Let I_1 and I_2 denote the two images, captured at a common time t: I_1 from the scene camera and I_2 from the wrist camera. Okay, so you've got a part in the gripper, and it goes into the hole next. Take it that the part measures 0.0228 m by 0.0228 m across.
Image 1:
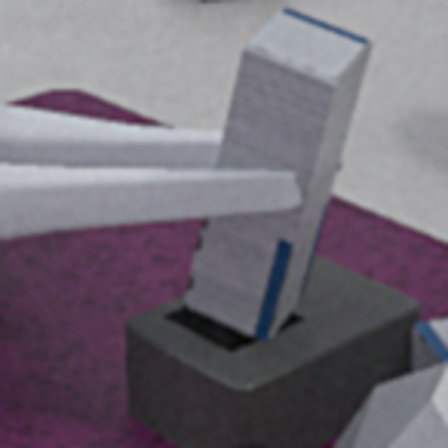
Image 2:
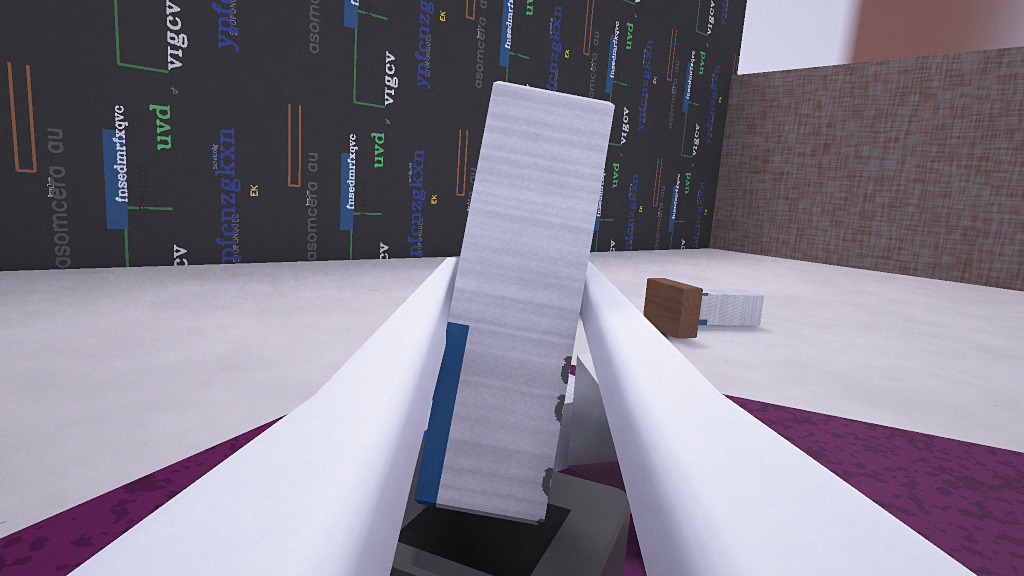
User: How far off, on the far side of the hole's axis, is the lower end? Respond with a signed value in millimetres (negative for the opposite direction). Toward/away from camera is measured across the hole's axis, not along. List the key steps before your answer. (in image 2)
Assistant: Image 2: lower end at (479,497), hole at (486,523)
Image 1: lower end at (243,301), hole at (233,317)
Let g be the gap along the axis, d the offset away from image 2's camera, and s the offset to the right in image 2
s ≈ -1.7 mm
In image 2 it looks 4.5 mm out along the axis: 0.85 g + 0.53 d = 4.5
In image 1 it looks 2.4 mm across the axis (right is positive): 0.92 d - 0.39 s = 2.4
Solving: g = 4.1 mm, d = 1.9 mm
Answer: 1.9

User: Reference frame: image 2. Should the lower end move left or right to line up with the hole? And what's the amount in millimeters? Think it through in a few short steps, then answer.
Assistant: Lower end at (479,497), hole at (486,523)
Gap along the axis ≈ 4.1 mm
Pushed straight in, it lands at (478,517)
Its miss has a component of 8.8 px left
Scale that way ≈ 5.24 px/mm
Offset = 8.8 / 5.24 = 1.7 mm
Answer: right, 1.7 mm

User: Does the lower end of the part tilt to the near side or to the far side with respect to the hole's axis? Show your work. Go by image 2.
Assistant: If it were straight, the part would be seen about 60° from end-on
It's seen about 75° from end-on
Its tail end leans 75 - 60 = 15° to the far side, so its lower end points to the near side
Answer: near side

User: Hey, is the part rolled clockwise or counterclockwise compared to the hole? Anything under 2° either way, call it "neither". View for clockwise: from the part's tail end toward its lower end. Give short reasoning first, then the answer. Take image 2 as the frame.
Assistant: Across its lower end, its midline runs from (425,488) to (533,507)
Matched to the hole, that would run from (432,483) to (530,513)
So it's rolled about 23° counterclockwise
Answer: counterclockwise

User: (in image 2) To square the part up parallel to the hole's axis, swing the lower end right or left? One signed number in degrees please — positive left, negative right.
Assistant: -7

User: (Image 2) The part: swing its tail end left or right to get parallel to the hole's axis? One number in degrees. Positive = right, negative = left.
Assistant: -7
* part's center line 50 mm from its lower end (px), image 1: (284,140)
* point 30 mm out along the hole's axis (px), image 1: (232,208)
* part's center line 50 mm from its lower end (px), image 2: (525,243)
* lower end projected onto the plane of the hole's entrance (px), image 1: (243,316)
